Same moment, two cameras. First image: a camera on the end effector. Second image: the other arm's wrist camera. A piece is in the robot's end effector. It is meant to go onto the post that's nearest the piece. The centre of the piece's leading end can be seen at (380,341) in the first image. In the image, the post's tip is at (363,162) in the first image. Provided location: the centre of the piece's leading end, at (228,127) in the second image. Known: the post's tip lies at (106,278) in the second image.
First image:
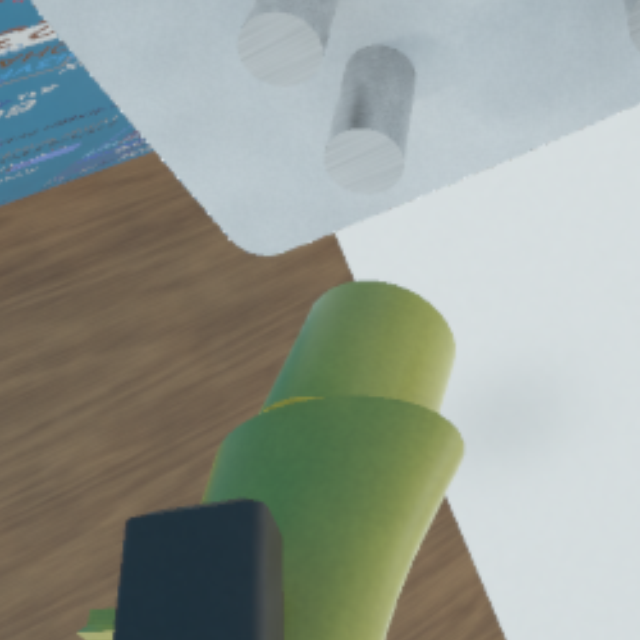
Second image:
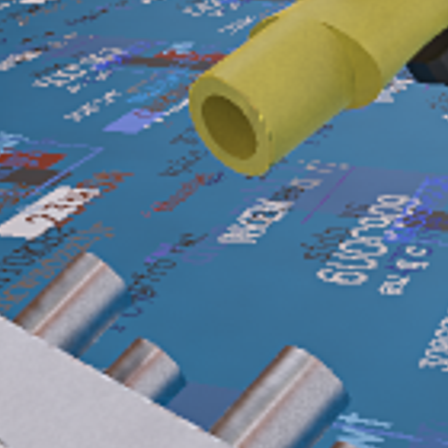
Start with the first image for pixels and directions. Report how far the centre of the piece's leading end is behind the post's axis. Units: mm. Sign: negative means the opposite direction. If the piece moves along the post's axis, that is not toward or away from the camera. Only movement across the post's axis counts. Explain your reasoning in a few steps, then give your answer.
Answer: The first image: leading end at (380,341), post at (363,162)
The second image: leading end at (228,127), post at (106,278)
Let g be the gap along the axis, d the offset away from the first image's camera, and s the offset to the right in the first image
s ≈ 6.3 mm
In the first image it looks 21.4 mm out along the axis: 0.61 g + 0.79 d - 0.03 s = 21.4
In the second image it looks 32.0 mm out along the axis: 0.96 g + 0.28 s = 32.0
Solving: g = 31.5 mm, d = 3.0 mm
Answer: 3.0
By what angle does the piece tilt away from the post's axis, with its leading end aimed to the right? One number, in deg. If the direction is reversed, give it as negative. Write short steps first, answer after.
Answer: Leading end at (380,341)
30 mm back along its center line: (308,520)
If it were straight, that would be at (346,546)
The difference has a component of 42.9 px to the left
At about 9.68 px/mm, that's 42.9 / 9.68 = 4.4 mm
Its rear end leans asin(4.4 / 30) = 8° that way, so its leading end points to the right
Answer: 8
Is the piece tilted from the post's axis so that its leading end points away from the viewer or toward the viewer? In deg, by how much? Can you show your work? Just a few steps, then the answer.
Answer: If it were straight, the piece would be seen about 48° from end-on
It's seen about 42° from end-on
Its rear end leans 48 - 42 = 6° toward the viewer, so its leading end points away from the viewer
Answer: away, 6°
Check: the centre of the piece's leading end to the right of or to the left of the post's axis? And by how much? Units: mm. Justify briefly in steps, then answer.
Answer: Leading end at (380,341), post at (363,162)
Gap along the axis ≈ 31.5 mm
Pushed straight on, it lands at (403,184)
Its miss has a component of 43.1 px to the right
Scale that way ≈ 6.81 px/mm
Offset = 43.1 / 6.81 = 6.3 mm
Answer: right, 6.3 mm
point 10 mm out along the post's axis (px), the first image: (355,205)
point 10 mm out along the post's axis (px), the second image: (146,236)
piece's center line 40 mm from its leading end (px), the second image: (380,10)
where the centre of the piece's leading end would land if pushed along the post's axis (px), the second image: (100,257)
